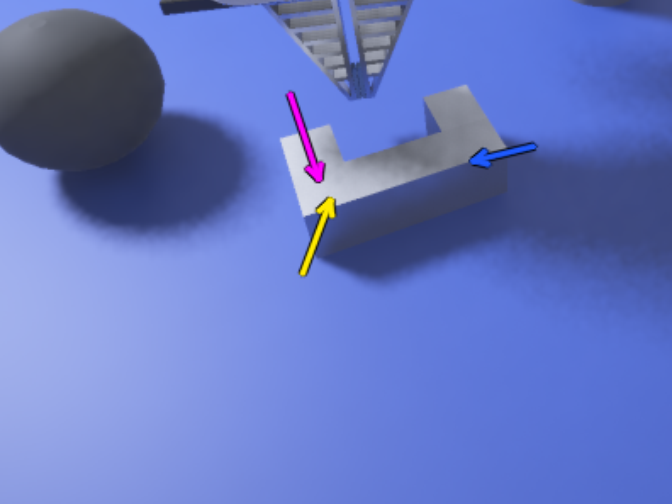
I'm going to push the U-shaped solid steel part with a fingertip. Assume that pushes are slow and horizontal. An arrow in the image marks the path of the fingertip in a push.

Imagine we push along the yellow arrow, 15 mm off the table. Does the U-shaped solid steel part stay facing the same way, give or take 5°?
No.
